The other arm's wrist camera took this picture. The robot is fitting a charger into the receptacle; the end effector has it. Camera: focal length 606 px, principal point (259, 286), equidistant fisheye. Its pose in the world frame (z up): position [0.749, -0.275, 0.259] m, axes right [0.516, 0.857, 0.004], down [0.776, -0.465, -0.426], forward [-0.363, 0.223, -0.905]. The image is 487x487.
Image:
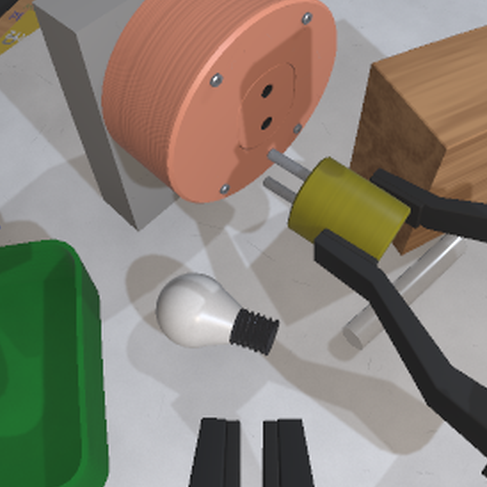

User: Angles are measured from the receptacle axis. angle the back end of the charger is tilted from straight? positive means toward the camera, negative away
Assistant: -9°
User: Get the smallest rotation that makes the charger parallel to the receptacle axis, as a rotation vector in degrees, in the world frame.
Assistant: [1, -5, -9]
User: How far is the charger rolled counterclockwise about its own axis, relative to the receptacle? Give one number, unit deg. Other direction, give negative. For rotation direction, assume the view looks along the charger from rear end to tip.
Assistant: 0
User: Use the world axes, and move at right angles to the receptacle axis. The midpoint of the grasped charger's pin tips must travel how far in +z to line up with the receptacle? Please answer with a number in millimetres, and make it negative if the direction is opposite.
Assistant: +5.2
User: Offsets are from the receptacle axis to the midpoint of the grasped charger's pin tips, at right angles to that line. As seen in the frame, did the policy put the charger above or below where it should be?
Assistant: Below
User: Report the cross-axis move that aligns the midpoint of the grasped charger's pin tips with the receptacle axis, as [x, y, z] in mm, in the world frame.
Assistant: [-4.8, 17.7, 5.2]
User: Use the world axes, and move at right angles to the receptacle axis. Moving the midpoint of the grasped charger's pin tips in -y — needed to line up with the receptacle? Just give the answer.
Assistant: no
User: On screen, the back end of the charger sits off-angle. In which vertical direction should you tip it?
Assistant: Down
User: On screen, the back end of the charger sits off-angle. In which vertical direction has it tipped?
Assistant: Up
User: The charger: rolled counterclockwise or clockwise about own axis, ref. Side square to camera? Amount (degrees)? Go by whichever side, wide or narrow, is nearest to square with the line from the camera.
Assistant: clockwise, 31°
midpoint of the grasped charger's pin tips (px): (267, 167)
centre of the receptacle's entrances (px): (267, 107)
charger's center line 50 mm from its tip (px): (381, 239)
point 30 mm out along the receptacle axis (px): (325, 149)
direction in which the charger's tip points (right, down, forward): [-0.82, -0.55, 0.15]
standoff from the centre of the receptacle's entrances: 17.5 mm
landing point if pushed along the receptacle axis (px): (234, 142)
